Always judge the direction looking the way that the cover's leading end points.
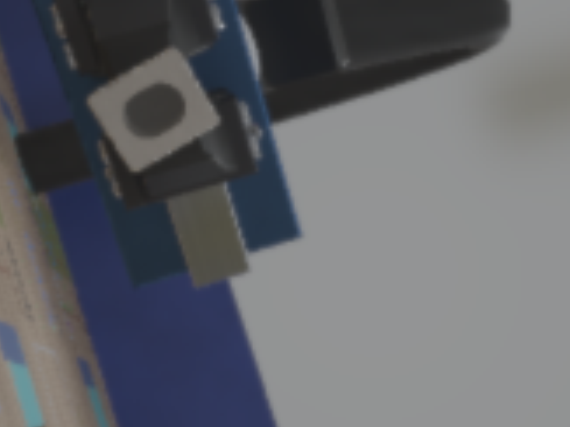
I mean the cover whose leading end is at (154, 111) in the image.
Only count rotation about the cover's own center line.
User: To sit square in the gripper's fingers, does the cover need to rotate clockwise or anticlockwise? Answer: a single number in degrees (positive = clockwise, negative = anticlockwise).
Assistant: -14

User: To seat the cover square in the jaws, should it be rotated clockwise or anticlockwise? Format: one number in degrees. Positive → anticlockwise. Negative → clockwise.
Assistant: 14
